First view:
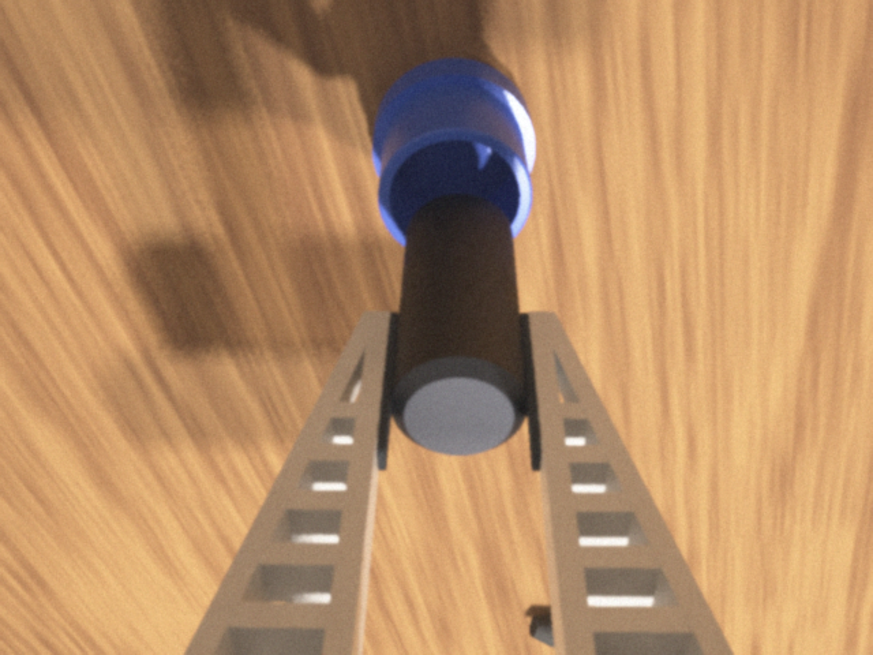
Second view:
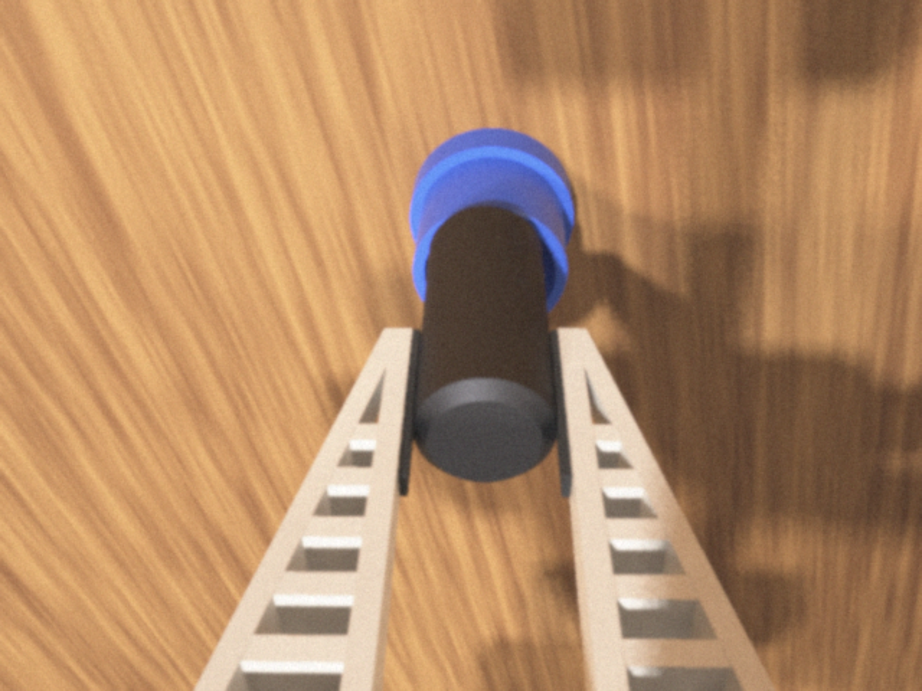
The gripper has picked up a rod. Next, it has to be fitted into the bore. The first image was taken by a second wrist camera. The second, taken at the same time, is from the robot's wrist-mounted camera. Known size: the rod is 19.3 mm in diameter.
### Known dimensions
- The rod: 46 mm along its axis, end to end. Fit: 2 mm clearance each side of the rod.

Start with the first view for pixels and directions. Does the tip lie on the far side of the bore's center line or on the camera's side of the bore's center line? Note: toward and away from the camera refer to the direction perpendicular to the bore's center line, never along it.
Far side
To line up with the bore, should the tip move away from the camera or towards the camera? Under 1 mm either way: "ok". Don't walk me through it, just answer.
Towards
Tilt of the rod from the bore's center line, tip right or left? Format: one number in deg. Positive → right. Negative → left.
1
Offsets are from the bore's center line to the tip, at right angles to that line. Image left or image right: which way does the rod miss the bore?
Image right
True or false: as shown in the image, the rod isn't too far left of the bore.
True
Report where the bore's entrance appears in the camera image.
[454, 200]
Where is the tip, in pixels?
[459, 234]
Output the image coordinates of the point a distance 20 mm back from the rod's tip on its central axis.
[459, 302]
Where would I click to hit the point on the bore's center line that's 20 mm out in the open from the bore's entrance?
[456, 264]
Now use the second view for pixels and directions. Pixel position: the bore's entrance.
[489, 275]
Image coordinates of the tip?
[485, 248]
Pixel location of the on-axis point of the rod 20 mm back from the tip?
[485, 320]
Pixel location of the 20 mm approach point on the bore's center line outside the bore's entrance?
[487, 347]
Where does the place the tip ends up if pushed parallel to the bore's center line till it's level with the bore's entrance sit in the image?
[485, 244]
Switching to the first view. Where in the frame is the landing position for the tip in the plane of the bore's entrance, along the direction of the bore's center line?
[459, 230]
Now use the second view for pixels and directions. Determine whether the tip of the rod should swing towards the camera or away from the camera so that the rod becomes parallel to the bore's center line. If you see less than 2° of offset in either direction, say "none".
none
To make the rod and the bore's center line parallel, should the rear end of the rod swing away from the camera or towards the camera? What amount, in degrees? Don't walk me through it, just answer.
0°
